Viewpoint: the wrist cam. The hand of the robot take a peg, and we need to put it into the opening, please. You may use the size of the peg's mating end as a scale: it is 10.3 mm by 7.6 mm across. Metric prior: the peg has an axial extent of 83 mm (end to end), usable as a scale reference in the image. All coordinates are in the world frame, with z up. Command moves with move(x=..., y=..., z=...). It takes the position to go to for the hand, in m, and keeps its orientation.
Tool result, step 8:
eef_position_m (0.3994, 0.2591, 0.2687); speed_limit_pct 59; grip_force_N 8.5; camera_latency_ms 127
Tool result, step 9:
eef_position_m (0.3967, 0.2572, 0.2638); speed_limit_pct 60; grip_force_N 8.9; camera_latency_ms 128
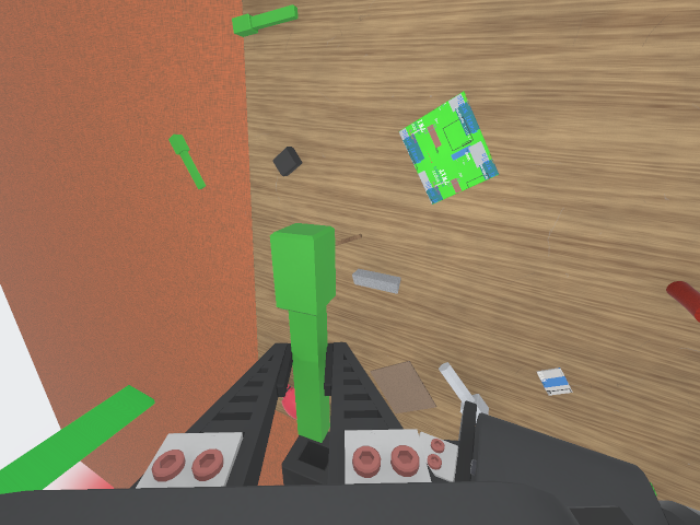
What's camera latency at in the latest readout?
128 ms

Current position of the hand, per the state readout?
(0.3967, 0.2572, 0.2638)
